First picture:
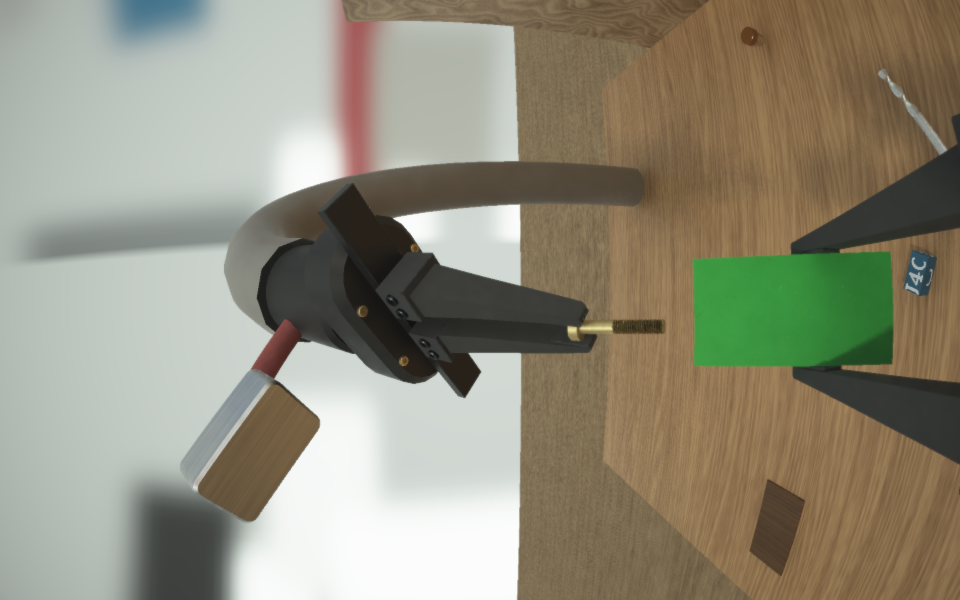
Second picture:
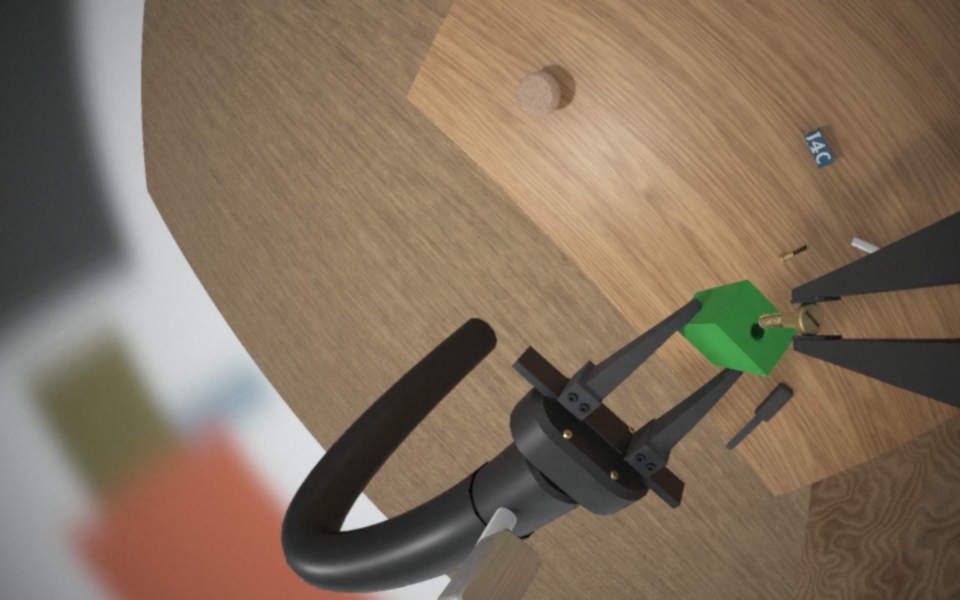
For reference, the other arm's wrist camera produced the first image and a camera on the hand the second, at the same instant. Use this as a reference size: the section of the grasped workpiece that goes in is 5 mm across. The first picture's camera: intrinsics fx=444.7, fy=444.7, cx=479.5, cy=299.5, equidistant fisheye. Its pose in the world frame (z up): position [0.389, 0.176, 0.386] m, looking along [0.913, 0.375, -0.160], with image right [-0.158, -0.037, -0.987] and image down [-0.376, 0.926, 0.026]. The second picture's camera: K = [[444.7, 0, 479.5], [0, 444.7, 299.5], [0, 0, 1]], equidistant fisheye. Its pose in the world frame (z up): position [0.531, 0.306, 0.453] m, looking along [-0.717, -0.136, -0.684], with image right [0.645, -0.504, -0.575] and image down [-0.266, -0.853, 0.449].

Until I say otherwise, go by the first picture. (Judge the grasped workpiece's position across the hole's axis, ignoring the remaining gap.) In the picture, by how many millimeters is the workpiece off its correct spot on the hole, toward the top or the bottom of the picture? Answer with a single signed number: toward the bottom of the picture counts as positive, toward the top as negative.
+5 mm
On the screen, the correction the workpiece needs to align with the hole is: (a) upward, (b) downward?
(a) upward
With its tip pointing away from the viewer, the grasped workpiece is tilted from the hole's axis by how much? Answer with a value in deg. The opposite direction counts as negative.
0
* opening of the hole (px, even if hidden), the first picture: [697, 309]
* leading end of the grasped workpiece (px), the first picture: [664, 326]
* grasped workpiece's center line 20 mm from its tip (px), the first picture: [605, 326]
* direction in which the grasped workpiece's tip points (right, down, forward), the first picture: [0.83, -0.02, -0.55]
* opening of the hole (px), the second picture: [759, 331]
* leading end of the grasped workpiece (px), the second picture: [764, 320]
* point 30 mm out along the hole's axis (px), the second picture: [799, 331]
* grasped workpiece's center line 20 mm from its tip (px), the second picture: [792, 319]
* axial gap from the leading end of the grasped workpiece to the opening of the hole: 11 mm
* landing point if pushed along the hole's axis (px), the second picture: [751, 321]
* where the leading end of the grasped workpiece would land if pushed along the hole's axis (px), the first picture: [697, 326]
